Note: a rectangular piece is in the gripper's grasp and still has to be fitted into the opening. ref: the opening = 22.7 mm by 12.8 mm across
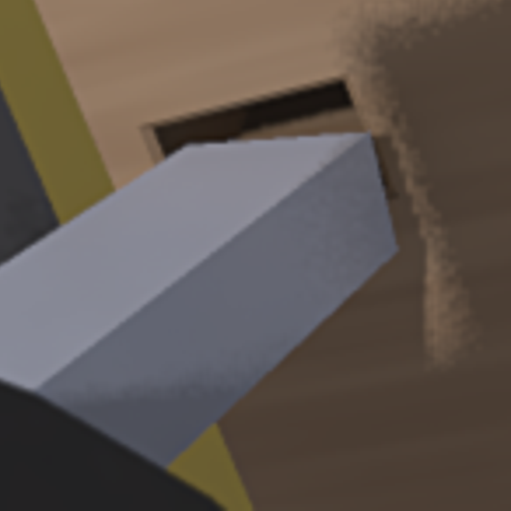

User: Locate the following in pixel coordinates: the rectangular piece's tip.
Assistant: (289, 196)
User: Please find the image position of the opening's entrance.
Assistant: (265, 161)
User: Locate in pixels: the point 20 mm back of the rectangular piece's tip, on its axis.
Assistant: (194, 269)
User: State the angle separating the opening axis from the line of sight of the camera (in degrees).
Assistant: 32
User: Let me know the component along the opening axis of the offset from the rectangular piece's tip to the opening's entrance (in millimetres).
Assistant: 3.8
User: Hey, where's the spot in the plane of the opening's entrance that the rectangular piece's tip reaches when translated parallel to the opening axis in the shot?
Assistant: (295, 177)
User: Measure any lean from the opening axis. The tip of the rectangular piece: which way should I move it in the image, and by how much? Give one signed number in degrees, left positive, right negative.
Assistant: 17°
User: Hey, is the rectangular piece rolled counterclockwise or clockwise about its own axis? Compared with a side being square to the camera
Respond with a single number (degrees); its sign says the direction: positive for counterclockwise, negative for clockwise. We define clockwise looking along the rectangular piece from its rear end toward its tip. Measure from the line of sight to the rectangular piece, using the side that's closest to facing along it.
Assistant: -28
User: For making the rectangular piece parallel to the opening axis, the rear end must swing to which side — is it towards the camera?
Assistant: No
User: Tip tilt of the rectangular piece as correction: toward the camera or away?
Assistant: As correction, the tip should be tilted 2° toward the camera.
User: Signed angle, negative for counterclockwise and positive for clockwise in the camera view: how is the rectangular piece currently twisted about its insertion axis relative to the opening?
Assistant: 4°
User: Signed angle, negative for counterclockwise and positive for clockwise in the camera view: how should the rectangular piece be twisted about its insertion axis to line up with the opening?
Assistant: -4°
